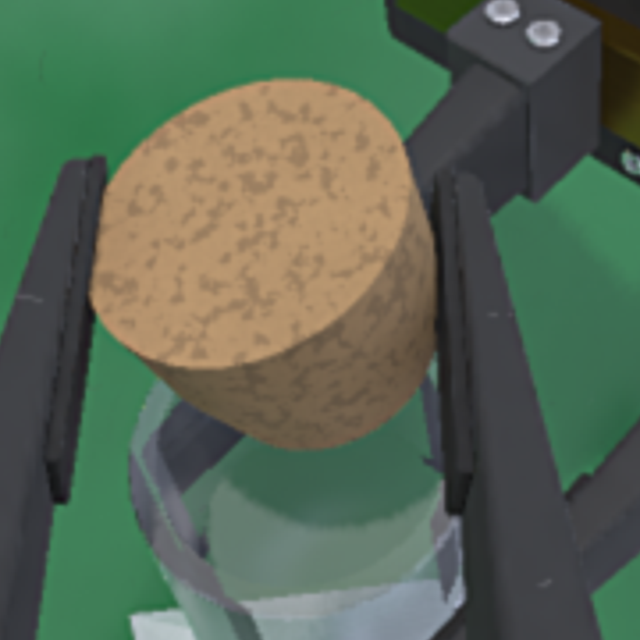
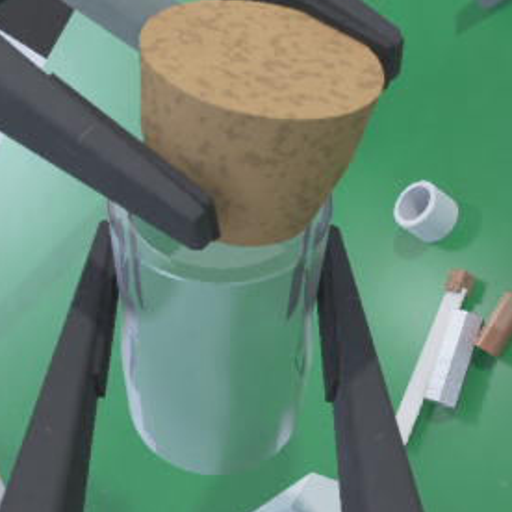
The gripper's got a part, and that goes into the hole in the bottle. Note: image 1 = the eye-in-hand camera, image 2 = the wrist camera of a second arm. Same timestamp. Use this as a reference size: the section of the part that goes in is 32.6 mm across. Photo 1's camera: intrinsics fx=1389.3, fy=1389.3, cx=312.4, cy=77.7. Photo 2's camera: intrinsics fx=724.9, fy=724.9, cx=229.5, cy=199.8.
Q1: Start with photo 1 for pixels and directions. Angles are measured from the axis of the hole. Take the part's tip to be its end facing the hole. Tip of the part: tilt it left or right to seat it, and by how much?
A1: Left by 11°
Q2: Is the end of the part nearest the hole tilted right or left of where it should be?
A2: right
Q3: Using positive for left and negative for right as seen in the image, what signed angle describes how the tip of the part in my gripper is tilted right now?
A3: -11°
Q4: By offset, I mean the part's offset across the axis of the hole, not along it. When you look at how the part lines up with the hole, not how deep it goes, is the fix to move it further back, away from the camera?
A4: No
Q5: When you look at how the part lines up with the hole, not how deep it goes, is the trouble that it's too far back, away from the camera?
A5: Yes
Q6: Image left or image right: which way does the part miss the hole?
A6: Image right
